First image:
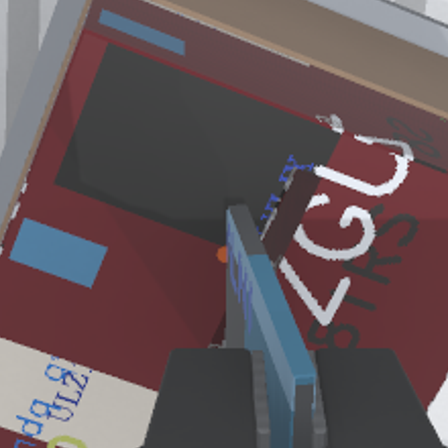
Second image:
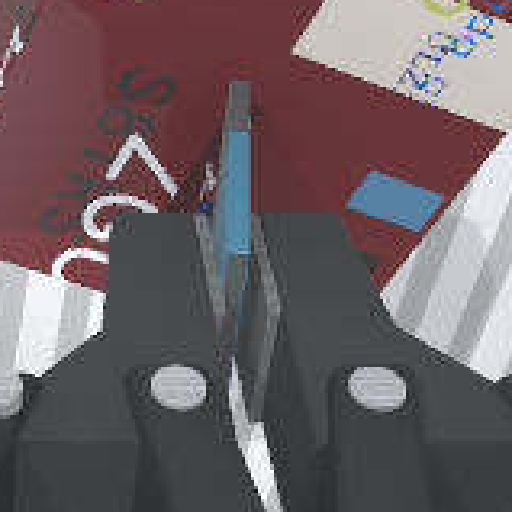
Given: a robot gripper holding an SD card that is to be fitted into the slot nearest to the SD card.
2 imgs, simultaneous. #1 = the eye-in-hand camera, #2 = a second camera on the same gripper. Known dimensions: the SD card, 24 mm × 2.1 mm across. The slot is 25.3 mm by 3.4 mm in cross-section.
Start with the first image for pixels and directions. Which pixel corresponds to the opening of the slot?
(262, 266)

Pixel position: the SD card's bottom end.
(234, 296)

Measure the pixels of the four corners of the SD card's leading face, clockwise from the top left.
(227, 204), (246, 203), (241, 381), (224, 382)

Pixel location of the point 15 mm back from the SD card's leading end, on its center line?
(261, 373)

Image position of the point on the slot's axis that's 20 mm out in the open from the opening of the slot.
(271, 358)

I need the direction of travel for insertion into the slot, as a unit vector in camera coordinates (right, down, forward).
[0.00, -0.41, 0.91]

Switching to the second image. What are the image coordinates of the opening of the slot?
(194, 189)

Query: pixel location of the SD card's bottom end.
(227, 172)

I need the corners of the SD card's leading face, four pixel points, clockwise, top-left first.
(230, 78), (249, 79), (224, 259), (206, 258)

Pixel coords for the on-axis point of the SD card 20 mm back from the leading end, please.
(224, 279)

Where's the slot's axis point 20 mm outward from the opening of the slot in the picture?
(219, 307)

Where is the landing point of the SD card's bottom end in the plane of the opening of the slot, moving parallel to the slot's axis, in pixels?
(225, 166)

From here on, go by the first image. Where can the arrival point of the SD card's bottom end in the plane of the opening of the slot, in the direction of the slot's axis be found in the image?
(234, 291)

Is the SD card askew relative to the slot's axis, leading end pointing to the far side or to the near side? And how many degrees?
5° to the near side

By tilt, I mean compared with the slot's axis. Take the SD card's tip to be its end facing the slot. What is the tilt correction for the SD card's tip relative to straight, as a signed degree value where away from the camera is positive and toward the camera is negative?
+5°

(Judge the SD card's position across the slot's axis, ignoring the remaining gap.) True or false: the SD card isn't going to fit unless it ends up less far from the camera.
True

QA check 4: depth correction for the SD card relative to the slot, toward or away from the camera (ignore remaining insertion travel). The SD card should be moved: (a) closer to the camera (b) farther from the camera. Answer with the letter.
a

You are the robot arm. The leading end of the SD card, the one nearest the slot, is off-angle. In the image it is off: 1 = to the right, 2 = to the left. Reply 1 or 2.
2

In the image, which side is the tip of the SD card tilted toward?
Left

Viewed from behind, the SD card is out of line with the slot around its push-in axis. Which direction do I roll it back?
Clockwise

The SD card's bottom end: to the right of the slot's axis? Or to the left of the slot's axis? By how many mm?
3.4 mm left

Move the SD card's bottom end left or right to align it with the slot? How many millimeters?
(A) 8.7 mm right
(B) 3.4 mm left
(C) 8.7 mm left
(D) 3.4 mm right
D
